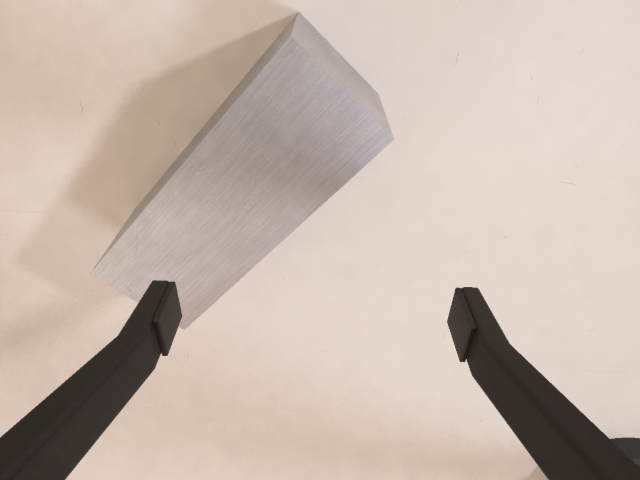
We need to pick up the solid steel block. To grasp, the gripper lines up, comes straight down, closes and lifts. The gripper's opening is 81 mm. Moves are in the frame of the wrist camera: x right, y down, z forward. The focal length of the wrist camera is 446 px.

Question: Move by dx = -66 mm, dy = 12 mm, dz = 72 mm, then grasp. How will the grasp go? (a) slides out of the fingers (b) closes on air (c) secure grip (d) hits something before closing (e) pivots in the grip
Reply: a

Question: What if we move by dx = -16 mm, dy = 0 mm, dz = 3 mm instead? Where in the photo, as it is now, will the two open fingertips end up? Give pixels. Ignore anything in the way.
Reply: [128, 297] and [394, 303]

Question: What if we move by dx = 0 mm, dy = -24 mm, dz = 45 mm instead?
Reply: [214, 224] and [417, 228]

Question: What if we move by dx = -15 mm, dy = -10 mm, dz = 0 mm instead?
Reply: [127, 264] and [399, 270]
